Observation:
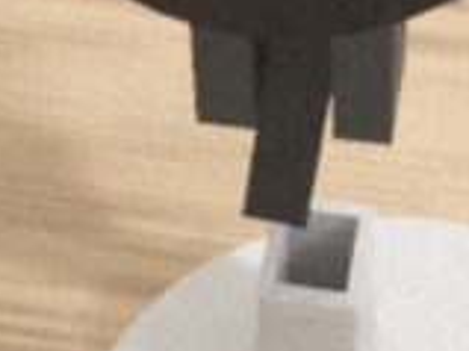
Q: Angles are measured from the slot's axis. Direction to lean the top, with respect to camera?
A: Toward the camera.
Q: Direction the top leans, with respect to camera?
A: Away from the camera.
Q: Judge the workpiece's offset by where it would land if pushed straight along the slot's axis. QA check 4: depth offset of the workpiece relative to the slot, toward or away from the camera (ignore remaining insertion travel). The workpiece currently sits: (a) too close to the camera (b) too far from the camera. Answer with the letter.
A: b
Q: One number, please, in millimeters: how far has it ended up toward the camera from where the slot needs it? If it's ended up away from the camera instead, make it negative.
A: -6 mm
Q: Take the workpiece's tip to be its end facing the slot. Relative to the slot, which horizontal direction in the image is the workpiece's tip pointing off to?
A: Left
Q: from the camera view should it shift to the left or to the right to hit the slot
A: to the right
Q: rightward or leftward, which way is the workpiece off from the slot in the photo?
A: leftward
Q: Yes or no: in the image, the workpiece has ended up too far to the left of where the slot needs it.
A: Yes
